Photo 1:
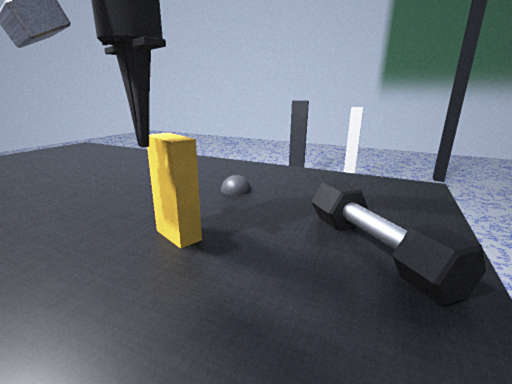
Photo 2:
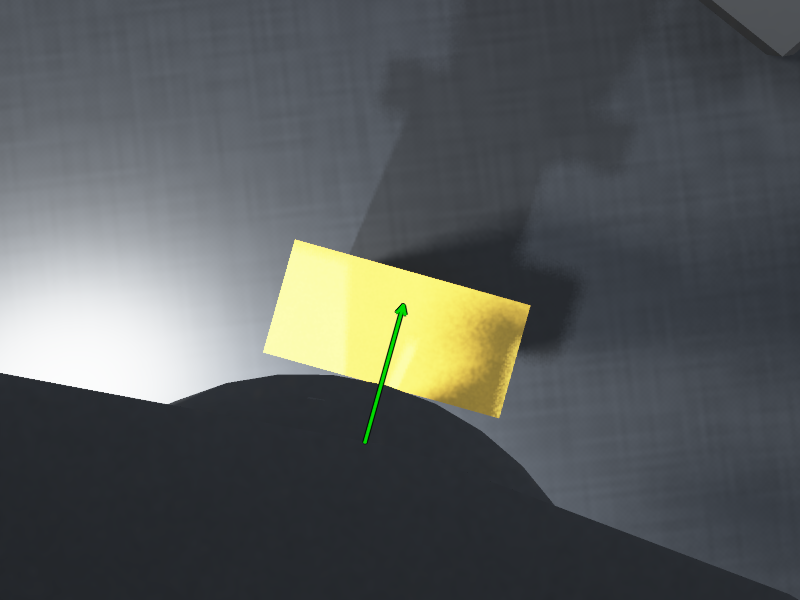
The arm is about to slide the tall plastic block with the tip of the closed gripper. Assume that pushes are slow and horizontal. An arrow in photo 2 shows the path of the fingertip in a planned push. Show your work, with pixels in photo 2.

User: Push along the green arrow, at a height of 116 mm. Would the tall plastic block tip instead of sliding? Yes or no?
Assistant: Center of mass: (397, 322)
Path: (365, 442) to (403, 305)
The push is 116 mm up, and the edge of the base is 14 mm past the center of mass.
Tipping takes table friction over about 0.1, and most tables have more.
Answer: Yes
